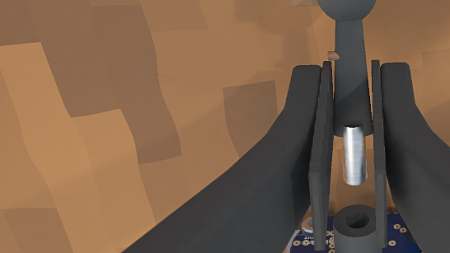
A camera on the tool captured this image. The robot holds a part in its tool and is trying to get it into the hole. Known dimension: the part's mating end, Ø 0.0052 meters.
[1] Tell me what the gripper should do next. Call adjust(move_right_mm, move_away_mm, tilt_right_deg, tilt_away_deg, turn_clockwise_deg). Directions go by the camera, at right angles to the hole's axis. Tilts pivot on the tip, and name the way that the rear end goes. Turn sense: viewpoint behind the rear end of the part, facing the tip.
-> adjust(0.0, 0.1, 0, 0, 0)
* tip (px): (355, 178)
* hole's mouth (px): (357, 220)
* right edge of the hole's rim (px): (369, 219)
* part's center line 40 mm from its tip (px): (348, 10)
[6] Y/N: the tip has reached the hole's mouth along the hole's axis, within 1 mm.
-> no
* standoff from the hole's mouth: 12 mm
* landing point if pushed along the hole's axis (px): (357, 220)
